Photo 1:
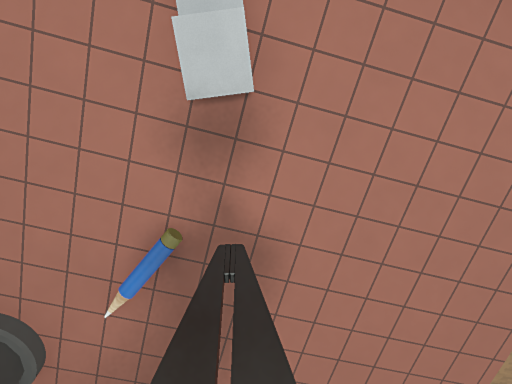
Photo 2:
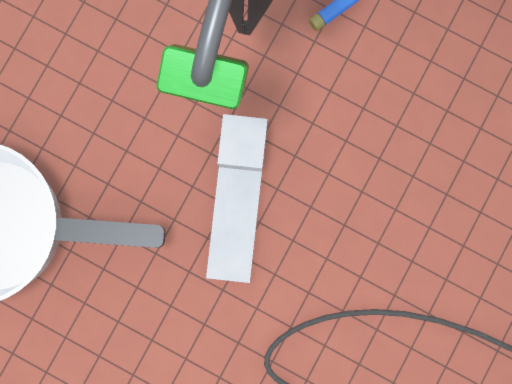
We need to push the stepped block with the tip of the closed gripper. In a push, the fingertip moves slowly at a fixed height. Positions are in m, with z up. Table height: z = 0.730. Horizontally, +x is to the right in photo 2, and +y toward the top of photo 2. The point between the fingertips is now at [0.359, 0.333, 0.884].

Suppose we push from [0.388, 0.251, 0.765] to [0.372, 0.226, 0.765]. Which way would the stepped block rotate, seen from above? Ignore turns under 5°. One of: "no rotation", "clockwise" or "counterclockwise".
no rotation
